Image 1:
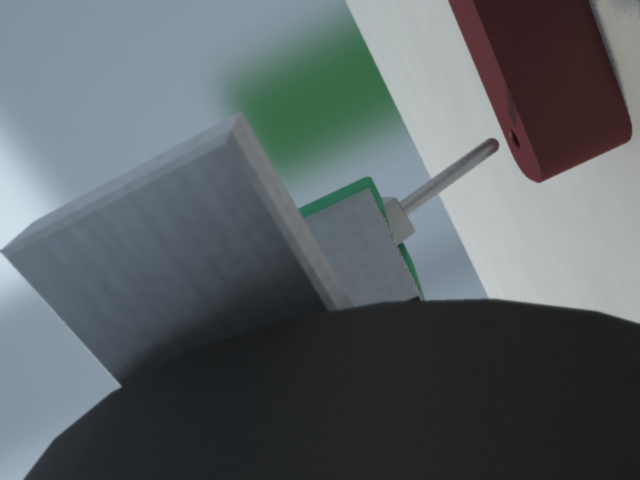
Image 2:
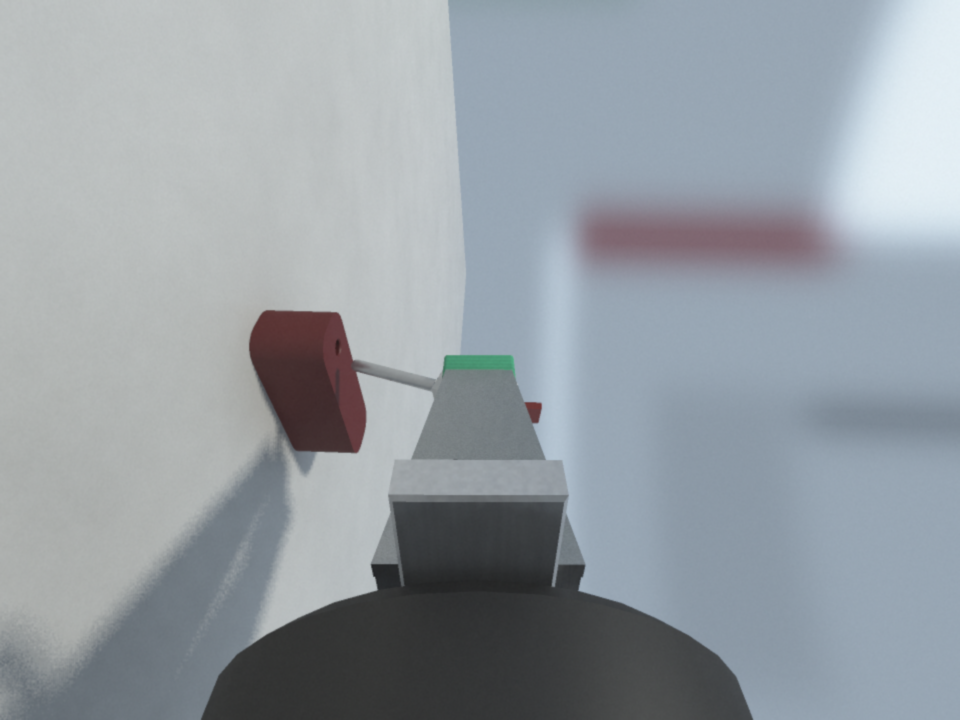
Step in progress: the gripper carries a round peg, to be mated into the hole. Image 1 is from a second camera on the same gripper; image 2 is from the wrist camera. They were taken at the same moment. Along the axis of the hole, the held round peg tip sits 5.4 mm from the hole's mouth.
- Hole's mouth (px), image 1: x=514, y=139
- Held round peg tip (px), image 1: x=496, y=141
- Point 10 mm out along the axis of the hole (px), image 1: x=478, y=156
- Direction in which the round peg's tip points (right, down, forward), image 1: [0.80, -0.57, 0.17]
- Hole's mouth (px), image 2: x=338, y=347
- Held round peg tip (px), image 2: x=352, y=364
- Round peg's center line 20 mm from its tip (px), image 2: x=404, y=377
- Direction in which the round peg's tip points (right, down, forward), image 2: [-0.91, -0.21, 0.35]
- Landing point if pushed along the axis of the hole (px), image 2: x=336, y=363
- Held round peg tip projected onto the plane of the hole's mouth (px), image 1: x=516, y=132

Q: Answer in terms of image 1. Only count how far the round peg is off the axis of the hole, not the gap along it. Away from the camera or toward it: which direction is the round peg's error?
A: Toward the camera.

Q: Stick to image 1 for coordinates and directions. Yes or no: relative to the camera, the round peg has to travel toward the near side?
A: No

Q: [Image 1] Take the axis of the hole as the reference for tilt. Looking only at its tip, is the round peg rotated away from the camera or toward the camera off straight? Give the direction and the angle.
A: Away from the camera, 19.2°

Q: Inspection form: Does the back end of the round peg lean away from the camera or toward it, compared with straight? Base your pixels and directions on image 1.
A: The back end leans 19.2° toward the camera.

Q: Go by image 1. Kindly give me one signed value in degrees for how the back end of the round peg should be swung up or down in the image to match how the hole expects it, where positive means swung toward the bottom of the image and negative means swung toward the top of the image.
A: -9.4°

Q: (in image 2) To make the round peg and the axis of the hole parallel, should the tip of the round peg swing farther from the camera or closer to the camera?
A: Closer

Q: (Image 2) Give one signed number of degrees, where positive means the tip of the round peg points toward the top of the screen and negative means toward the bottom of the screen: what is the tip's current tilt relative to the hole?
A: 10.7
